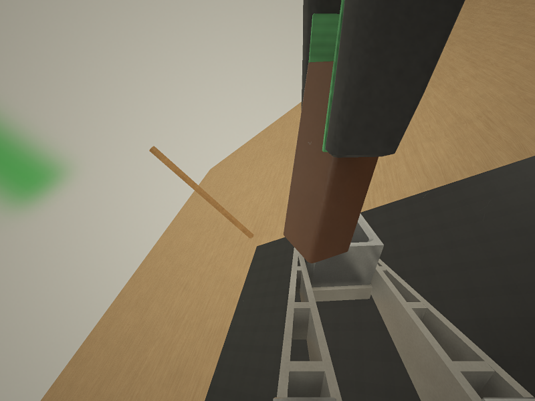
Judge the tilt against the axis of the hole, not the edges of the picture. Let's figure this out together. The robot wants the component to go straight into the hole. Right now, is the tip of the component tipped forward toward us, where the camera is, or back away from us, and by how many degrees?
Forward toward us, 4 degrees.
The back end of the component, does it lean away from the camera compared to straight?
Yes
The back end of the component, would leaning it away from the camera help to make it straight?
No
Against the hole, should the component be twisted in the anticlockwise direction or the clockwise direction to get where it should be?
clockwise
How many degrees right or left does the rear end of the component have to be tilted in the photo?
3° left.
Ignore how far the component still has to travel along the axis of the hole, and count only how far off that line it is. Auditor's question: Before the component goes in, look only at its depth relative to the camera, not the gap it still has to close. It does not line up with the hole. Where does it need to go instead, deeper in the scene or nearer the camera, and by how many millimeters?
Deeper in the scene, 27 mm
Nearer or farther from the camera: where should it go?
farther
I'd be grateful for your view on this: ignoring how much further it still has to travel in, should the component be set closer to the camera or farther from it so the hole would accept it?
farther
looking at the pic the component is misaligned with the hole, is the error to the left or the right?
to the left
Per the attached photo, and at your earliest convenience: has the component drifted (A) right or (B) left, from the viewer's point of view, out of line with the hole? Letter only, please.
B
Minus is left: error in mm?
-10 mm
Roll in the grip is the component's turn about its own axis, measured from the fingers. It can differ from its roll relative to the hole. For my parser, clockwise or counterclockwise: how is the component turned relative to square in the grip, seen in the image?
counterclockwise
